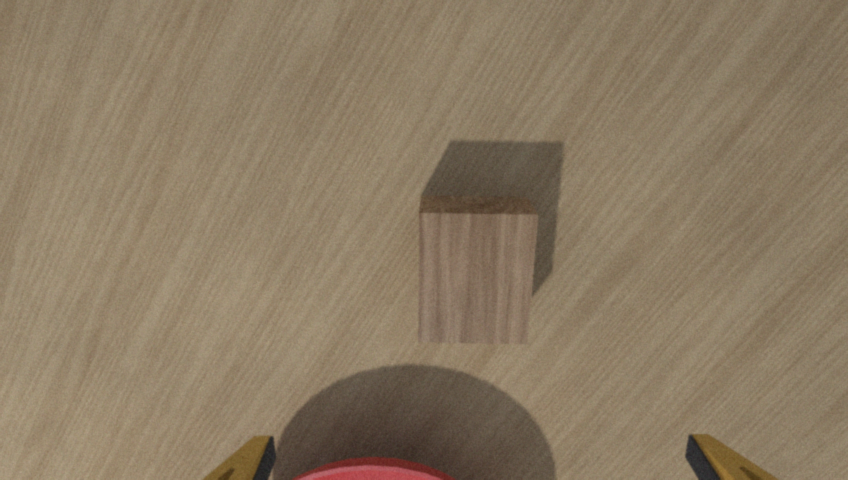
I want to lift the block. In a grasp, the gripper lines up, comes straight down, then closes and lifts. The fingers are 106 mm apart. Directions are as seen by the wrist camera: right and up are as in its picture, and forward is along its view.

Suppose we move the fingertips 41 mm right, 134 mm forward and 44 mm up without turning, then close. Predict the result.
A finger hits the block on the way in.

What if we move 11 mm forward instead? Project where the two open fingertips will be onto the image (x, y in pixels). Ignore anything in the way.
(285, 432) and (667, 431)

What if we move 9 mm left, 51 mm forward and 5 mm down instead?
(290, 405) and (591, 403)

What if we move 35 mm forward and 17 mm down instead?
(304, 458) and (634, 457)

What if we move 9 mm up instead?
(275, 413) and (686, 411)

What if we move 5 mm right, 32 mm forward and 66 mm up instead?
(317, 203) and (652, 198)

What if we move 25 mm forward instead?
(297, 416) and (647, 414)

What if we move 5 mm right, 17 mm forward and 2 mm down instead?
(308, 432) and (675, 430)
